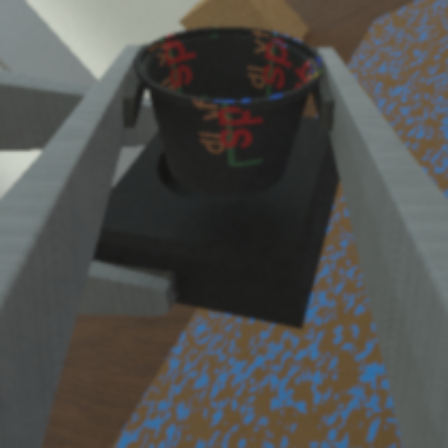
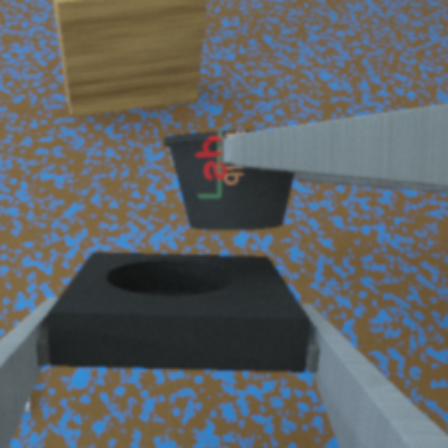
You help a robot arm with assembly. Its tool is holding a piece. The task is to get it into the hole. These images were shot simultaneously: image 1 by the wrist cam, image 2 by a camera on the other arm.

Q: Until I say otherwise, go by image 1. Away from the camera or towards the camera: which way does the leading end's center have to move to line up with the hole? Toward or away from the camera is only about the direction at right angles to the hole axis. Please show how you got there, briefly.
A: Image 1: leading end at (227, 161), hole at (222, 158)
Image 2: leading end at (235, 225), hole at (169, 276)
Let g be the gap along the axis, d the offset away from image 1's camera, and s the offset to the right in image 1
s ≈ 1.3 mm
In image 1 it looks -0.7 mm out along the axis: 0.83 g + 0.56 d = -0.7
In image 2 it looks 19.4 mm across the axis (right is positive): -0.94 d - 0.35 s = 19.4
Solving: g = 13.4 mm, d = -21.1 mm
=> away

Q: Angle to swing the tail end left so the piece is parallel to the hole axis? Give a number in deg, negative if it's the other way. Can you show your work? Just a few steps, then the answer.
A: Leading end at (227, 161)
20 mm back along its center line: (229, 82)
If it were straight, that would be at (220, 84)
The difference has a component of 8.7 px right
At about 4.49 px/mm, that's 8.7 / 4.49 = 1.9 mm
Its tail end leans asin(1.9 / 20) = 5° that way, so its leading end points left
=> 5
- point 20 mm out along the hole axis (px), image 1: (215, 93)
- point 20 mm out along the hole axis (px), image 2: (170, 206)
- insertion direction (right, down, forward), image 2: [-0.02, 0.97, 0.23]
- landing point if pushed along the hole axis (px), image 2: (233, 269)
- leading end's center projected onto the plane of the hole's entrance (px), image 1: (232, 209)
